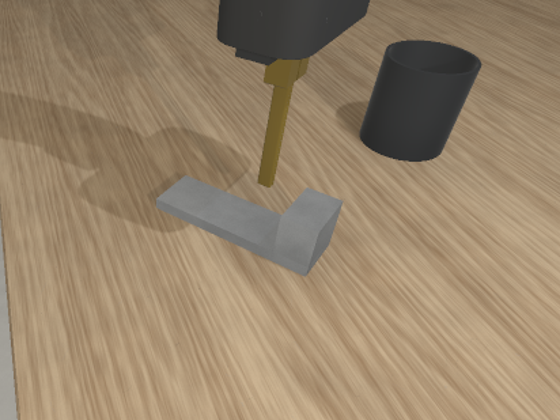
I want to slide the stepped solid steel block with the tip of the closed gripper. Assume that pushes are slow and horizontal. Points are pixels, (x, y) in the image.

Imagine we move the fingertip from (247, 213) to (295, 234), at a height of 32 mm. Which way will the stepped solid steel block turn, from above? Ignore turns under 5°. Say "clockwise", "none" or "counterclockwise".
counterclockwise
